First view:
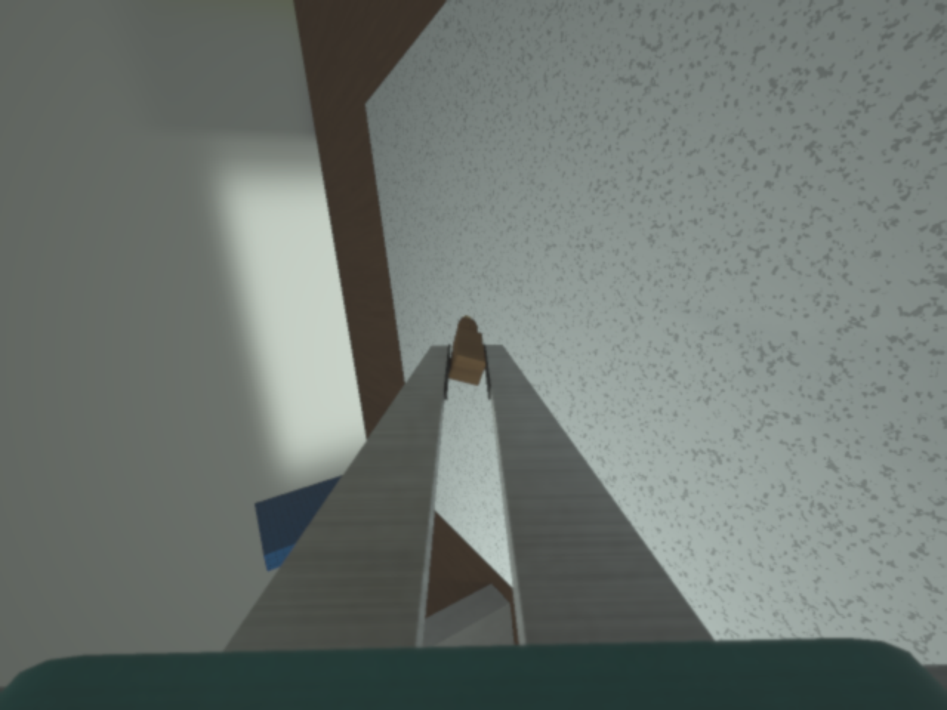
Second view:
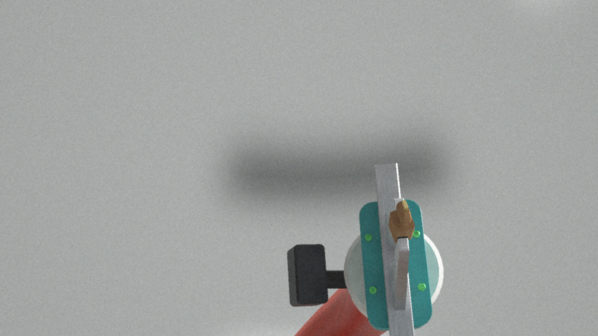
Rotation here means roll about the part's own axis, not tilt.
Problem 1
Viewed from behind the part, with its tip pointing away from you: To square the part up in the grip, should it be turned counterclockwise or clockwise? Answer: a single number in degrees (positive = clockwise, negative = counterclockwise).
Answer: -16
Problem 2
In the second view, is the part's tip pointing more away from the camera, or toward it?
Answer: toward
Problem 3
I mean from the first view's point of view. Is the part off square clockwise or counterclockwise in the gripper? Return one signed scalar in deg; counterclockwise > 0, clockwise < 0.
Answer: -16
